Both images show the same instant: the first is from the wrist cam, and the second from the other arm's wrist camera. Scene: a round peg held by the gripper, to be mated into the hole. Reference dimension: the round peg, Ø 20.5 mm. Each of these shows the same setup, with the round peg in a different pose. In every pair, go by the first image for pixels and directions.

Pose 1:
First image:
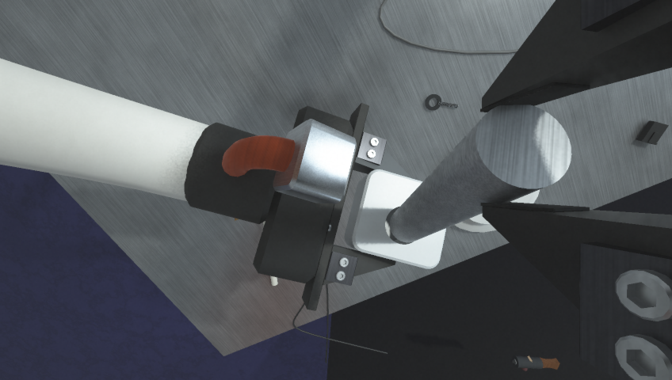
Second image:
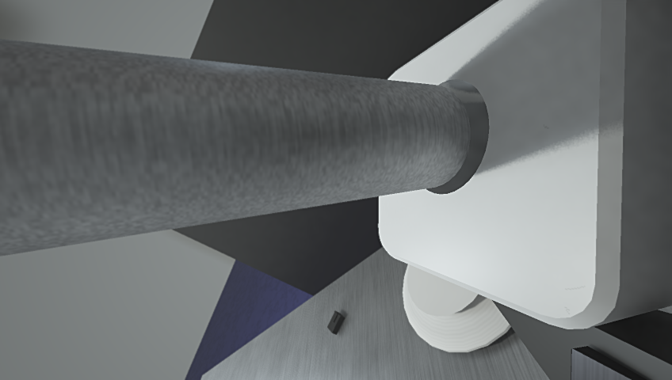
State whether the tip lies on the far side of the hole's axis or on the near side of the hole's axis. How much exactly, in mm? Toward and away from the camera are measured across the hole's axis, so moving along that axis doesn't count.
0 mm
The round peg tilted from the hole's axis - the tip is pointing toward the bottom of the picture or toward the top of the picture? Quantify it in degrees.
down, 9.1°
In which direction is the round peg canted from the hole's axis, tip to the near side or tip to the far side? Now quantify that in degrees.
far side, 7.5°
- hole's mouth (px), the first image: [403, 225]

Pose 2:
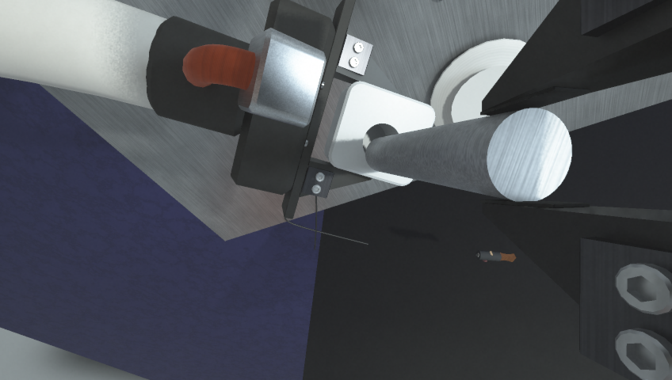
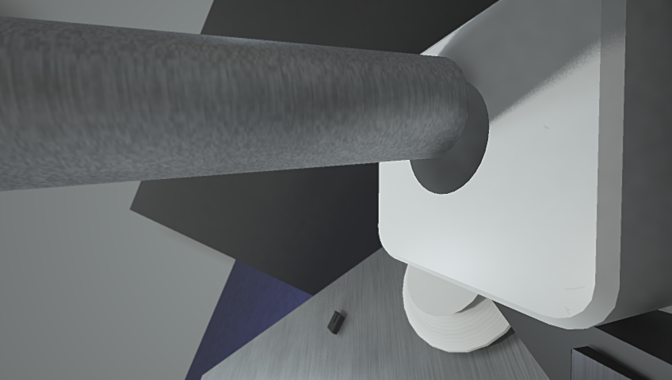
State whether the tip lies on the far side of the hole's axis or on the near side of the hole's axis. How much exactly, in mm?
far side, 2 mm
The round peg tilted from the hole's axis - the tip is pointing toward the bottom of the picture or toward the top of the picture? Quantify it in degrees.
down, 6.3°
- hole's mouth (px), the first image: [381, 143]

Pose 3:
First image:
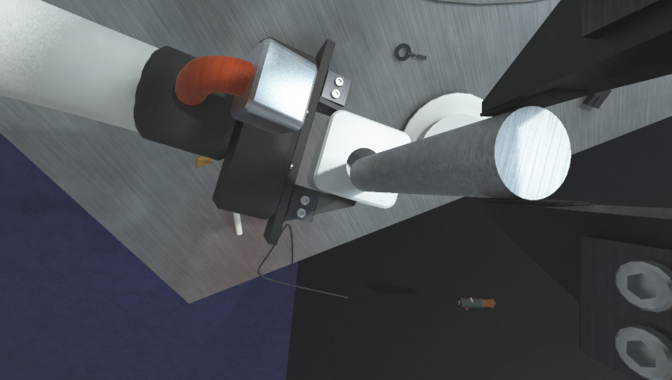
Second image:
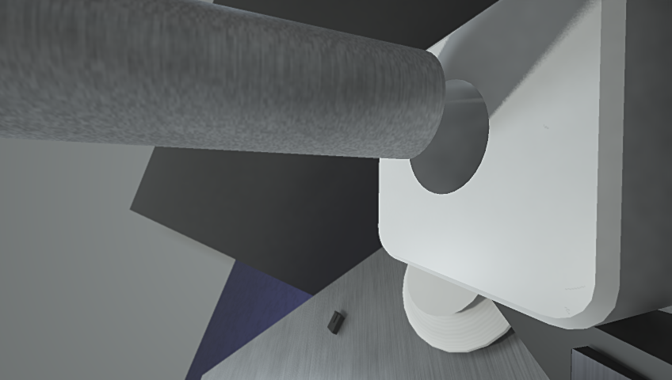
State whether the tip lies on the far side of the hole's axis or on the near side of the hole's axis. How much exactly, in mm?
near side, 2 mm
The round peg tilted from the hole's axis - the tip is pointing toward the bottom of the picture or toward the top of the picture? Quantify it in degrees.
down, 0.1°
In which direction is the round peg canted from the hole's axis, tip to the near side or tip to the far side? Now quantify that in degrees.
0.0°
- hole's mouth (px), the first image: [364, 166]
